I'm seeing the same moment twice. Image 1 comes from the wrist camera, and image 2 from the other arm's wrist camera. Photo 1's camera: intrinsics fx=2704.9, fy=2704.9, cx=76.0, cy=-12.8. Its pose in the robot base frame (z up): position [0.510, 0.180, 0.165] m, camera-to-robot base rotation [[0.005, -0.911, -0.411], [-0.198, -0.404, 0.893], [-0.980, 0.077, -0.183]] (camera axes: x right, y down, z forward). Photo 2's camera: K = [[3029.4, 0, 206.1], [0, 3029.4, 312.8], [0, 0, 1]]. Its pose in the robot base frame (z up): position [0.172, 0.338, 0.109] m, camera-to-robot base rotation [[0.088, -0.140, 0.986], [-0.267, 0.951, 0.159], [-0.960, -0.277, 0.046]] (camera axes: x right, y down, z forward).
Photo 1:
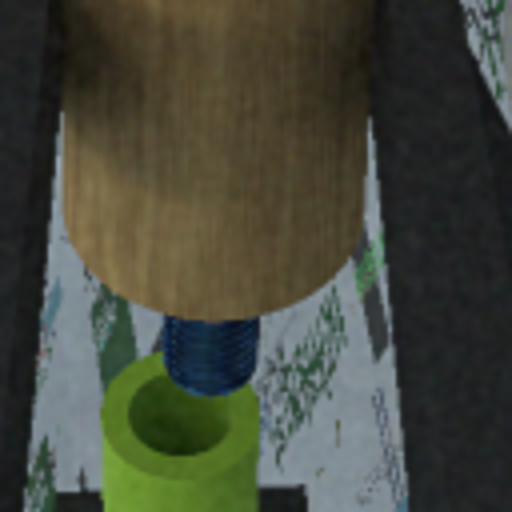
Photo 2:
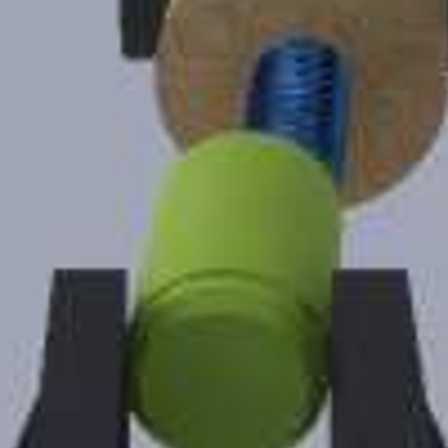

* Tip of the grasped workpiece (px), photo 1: (210, 360)
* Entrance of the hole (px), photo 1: (180, 413)
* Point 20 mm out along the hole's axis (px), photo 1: (181, 259)
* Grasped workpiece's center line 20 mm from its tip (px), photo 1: (213, 199)
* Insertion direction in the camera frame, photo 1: [0.02, 0.71, 0.70]
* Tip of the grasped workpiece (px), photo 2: (287, 191)
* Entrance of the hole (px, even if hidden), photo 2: (248, 217)
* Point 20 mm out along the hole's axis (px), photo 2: (266, 101)
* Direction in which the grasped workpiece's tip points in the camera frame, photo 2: [-0.08, 0.47, -0.88]
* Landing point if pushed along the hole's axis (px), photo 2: (283, 229)
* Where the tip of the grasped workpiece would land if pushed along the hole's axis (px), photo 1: (209, 406)
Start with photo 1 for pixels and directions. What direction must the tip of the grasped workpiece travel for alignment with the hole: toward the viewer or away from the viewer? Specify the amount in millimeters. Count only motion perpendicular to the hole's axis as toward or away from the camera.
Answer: 0.8 mm toward
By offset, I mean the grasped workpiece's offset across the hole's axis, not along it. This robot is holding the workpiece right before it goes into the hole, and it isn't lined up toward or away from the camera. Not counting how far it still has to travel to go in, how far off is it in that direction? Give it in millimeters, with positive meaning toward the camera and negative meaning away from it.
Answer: -0.8 mm
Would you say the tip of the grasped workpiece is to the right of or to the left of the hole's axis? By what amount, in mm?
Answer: 2.4 mm right
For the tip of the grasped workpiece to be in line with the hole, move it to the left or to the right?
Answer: Left
